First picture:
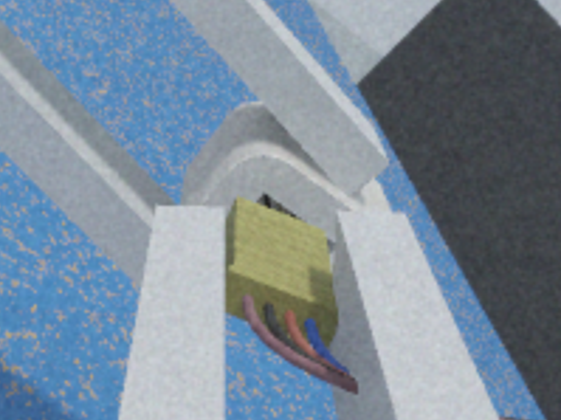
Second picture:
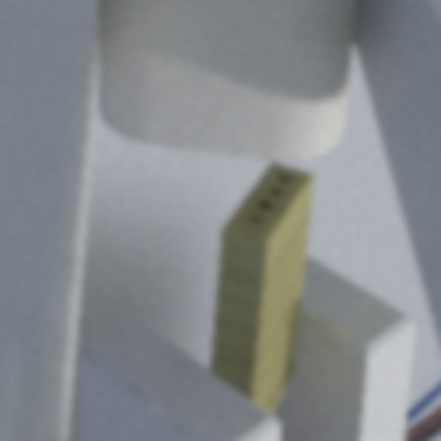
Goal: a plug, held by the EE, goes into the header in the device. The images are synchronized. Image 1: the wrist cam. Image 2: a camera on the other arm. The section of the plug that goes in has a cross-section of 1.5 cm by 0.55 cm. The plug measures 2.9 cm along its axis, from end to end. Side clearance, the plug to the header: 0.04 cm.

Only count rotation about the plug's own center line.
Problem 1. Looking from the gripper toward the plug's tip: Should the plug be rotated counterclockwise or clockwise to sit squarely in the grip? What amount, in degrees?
Counterclockwise, 21 deg
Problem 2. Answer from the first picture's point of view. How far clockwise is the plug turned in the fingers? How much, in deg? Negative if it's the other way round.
21
